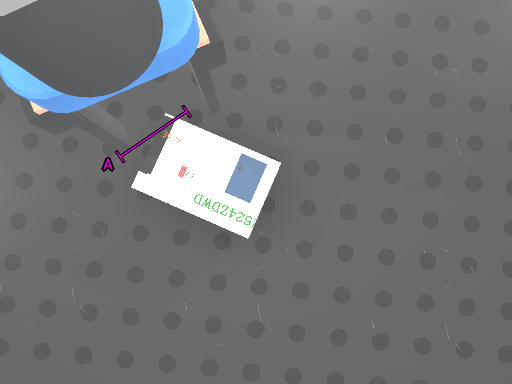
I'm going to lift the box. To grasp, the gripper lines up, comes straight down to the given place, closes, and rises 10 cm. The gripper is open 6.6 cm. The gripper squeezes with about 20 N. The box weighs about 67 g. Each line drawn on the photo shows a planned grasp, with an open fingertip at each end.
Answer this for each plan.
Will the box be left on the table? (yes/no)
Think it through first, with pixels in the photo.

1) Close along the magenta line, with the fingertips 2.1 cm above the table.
Open fingertips: (120, 156) and (186, 111)
Way in: clear.
The fingers overlap it by 2.3 cm from their tips.
They meet a corner or a slope.
That's too steep for friction to hold.
Answer: yes
